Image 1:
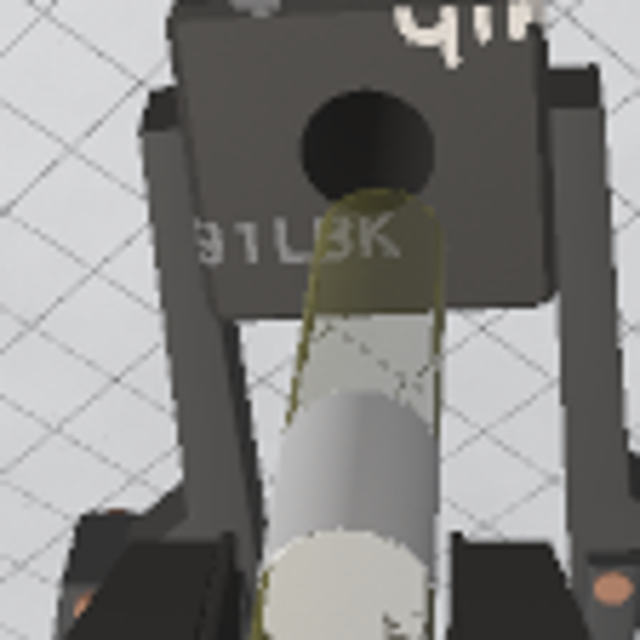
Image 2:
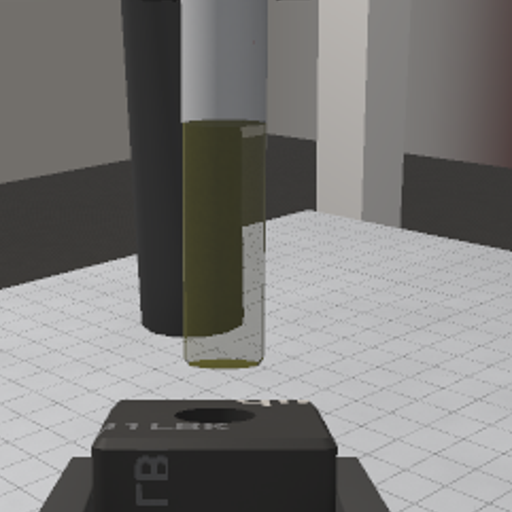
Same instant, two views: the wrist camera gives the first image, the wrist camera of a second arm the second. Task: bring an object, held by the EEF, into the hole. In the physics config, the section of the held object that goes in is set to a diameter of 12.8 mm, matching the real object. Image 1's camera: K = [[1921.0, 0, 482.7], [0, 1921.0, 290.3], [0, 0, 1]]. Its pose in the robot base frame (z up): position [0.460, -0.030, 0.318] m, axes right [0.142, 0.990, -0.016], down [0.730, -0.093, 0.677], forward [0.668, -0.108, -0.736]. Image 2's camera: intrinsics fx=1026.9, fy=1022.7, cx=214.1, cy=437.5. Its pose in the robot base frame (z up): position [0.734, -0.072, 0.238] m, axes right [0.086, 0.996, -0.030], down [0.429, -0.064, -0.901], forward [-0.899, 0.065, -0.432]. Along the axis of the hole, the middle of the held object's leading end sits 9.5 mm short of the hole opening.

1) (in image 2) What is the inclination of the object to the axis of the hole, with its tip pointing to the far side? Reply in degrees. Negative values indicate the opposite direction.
0
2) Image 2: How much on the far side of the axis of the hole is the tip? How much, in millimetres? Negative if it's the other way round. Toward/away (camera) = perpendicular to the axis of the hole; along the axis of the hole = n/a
-5.4
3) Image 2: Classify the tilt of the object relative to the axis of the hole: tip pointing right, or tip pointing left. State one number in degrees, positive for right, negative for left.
0
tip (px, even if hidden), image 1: (381, 243)
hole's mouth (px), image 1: (367, 152)
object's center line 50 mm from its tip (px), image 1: (350, 554)
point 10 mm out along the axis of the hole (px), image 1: (362, 196)
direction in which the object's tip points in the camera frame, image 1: [0.00, -0.49, 0.87]
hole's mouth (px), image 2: (215, 415)
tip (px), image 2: (223, 363)
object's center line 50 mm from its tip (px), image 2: (224, 34)
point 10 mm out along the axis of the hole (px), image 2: (215, 356)
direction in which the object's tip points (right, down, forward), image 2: [0.00, 0.98, 0.21]
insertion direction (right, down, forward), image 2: [0.00, 0.98, 0.21]
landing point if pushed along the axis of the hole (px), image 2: (223, 421)
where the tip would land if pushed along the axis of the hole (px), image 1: (385, 200)
